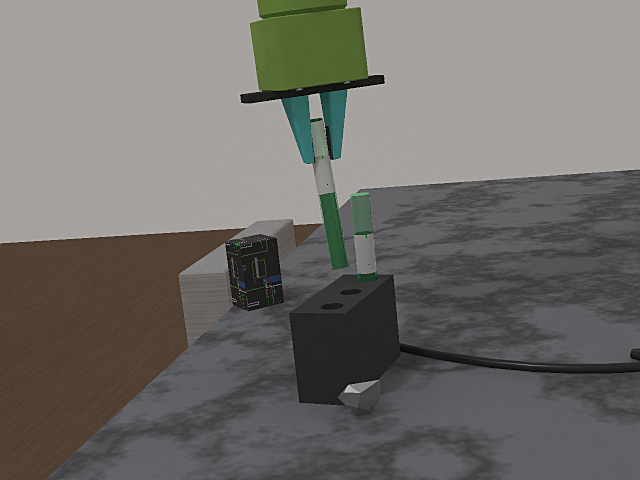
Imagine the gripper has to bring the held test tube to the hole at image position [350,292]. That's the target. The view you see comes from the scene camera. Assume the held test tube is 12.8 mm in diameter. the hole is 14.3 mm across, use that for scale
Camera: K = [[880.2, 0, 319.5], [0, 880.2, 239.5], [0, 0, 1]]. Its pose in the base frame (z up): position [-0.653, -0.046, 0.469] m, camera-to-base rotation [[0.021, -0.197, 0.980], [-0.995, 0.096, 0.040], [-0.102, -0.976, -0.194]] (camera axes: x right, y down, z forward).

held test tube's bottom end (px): [340, 268]
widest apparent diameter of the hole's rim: 22 px
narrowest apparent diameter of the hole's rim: 6 px
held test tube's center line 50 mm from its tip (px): [327, 198]
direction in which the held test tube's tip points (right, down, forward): [0.18, 0.98, -0.05]
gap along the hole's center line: 0.0046 m
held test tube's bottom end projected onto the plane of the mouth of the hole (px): [341, 275]
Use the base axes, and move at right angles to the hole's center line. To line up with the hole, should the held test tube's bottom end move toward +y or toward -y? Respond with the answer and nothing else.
-y
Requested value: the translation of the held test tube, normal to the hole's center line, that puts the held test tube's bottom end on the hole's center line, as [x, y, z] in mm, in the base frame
[-49.1, -6.2, 0.0]
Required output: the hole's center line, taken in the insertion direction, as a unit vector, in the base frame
[0.00, 0.00, -1.00]
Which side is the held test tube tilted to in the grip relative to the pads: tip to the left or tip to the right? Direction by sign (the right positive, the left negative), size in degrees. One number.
-2
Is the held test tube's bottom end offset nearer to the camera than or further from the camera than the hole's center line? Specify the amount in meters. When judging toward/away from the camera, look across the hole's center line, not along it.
Can't tell exactly from this view: probably between 0.0450 m further and 0.0560 m further. I'd look again from closer, or from another side.
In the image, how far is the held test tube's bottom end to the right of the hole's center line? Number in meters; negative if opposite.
-0.0054
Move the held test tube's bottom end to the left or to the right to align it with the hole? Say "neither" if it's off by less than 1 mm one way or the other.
right
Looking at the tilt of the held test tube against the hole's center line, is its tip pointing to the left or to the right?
right
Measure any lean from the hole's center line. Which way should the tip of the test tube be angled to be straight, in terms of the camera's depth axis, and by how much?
Away from the camera, 14°
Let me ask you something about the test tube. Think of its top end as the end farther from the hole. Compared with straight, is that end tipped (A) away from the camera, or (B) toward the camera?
A
